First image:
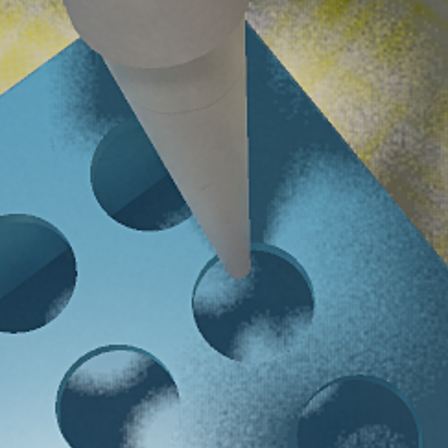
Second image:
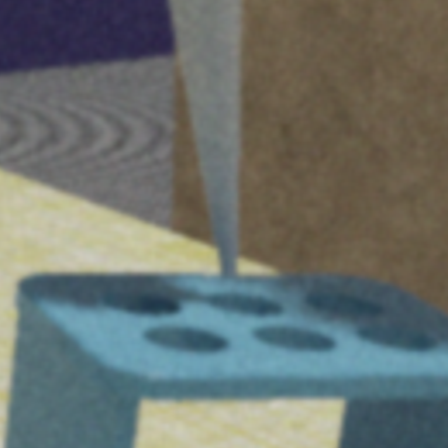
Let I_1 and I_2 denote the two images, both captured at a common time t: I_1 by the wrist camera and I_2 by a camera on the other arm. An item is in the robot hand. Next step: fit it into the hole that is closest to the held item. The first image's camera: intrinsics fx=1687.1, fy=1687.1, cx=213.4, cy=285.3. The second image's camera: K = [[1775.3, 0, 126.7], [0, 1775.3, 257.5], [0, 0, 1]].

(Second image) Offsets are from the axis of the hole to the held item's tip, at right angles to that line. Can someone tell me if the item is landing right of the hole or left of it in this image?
It's landing left of it.

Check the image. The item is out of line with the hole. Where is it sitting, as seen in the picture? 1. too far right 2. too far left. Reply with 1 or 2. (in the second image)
2

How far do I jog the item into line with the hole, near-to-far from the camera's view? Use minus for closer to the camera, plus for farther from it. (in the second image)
+0.9 mm

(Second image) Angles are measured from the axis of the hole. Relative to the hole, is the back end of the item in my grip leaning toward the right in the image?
No

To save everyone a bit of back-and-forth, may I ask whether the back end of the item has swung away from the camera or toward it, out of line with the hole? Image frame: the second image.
Toward

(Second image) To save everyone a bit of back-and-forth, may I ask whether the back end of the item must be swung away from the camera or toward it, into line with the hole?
Away

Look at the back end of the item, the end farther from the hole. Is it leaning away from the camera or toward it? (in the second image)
Toward it
